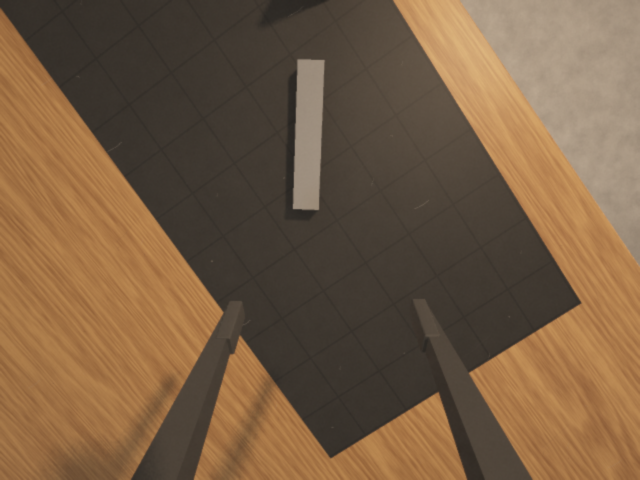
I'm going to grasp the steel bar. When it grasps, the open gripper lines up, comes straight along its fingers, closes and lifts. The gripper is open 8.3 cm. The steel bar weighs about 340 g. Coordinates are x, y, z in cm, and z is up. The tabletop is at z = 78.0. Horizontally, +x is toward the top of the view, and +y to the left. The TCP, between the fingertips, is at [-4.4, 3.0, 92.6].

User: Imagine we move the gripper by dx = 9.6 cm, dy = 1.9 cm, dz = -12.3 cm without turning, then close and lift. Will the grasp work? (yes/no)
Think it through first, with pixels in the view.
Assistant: Open fingertips: [255, 155] and [352, 153]
Their height above the table: 2.3 cm
Way in: clear.
Between the pads: nothing. They close 0.7 cm short of it.
Answer: no

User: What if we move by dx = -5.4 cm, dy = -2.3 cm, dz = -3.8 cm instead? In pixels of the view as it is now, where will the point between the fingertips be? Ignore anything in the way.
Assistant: [362, 372]

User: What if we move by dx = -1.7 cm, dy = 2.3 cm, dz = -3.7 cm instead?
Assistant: [289, 315]

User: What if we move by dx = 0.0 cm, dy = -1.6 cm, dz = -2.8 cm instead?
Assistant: [353, 293]

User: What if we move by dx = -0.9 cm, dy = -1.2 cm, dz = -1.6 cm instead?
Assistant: [348, 315]
